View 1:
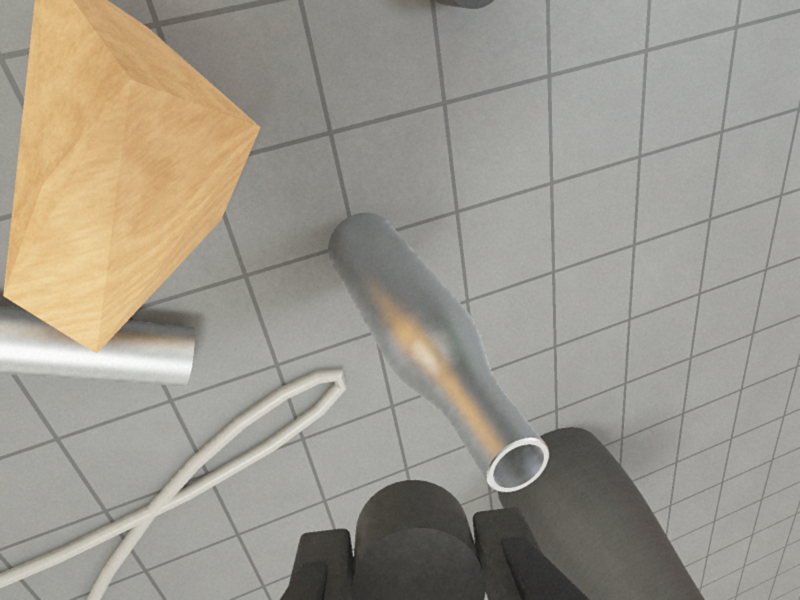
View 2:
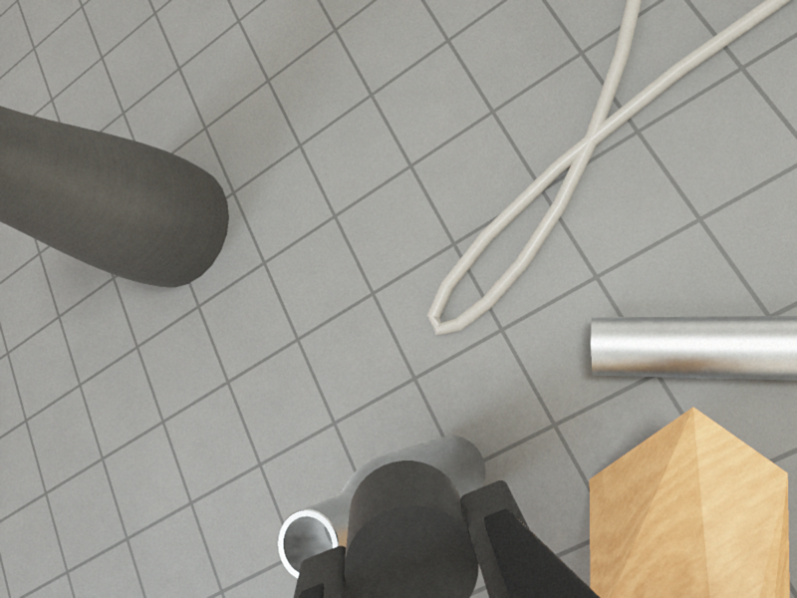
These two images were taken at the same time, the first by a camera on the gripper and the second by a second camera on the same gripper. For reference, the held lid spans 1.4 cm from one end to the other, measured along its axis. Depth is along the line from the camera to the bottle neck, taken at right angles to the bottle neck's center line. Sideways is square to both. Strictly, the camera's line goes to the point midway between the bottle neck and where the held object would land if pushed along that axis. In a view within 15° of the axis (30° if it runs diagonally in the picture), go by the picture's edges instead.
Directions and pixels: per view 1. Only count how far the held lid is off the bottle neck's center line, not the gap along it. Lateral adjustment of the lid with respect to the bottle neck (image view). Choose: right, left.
Right
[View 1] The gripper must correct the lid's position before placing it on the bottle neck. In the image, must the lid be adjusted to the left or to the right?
To the right
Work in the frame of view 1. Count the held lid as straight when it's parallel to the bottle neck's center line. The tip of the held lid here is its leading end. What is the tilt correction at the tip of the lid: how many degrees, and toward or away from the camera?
26.8° toward the camera
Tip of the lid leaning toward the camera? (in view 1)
No
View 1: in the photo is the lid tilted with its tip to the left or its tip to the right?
right
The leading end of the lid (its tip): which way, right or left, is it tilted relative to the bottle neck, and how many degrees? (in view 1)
Right, 5.6°
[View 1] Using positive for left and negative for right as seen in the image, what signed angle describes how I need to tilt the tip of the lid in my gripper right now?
5.6°
